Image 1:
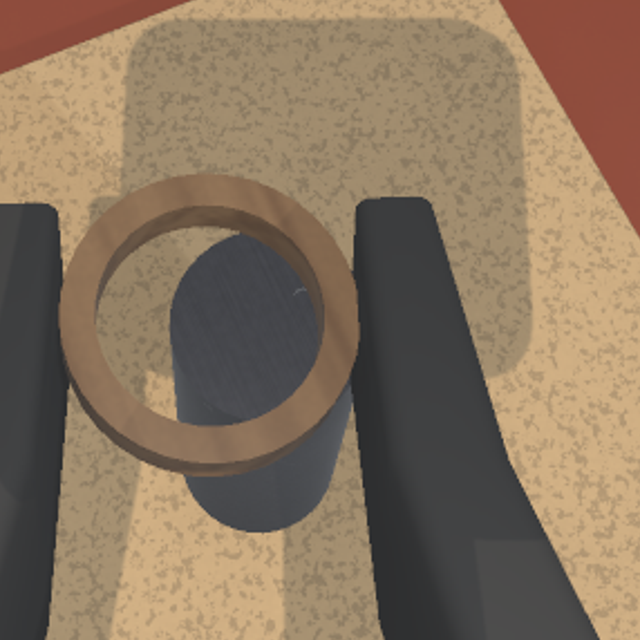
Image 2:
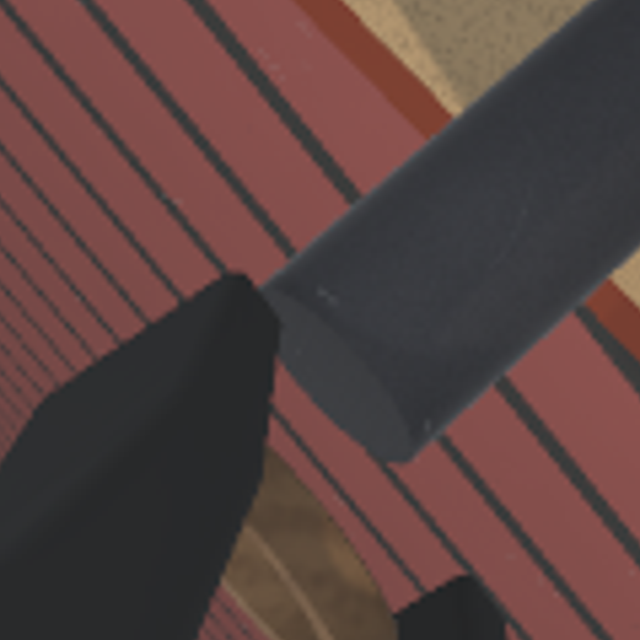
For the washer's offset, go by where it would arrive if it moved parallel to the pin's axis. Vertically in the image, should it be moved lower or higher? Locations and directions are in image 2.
Higher
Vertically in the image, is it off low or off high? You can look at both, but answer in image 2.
Low
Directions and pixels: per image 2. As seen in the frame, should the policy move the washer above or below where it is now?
Above
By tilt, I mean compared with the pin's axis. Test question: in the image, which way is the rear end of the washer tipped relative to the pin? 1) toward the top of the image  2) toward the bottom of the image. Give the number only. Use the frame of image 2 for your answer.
1
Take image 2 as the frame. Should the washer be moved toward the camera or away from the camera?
away from the camera
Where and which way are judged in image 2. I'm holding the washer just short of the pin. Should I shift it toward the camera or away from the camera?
I should shift it away from the camera.
